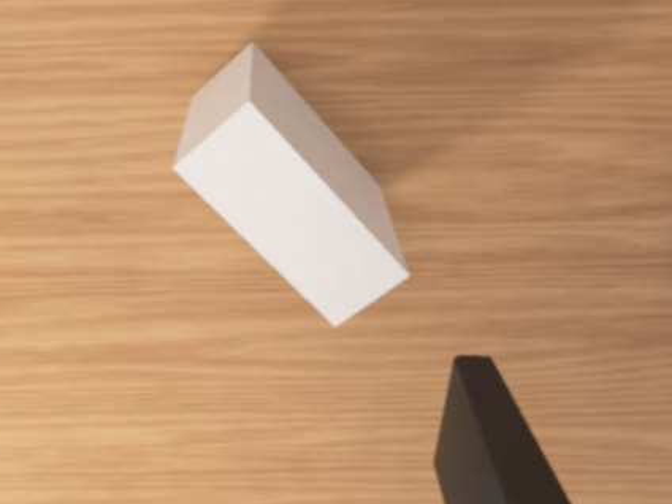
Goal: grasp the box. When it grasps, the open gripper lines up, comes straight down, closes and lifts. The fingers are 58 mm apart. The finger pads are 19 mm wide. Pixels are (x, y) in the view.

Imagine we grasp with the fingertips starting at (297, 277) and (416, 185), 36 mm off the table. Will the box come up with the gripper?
Yes
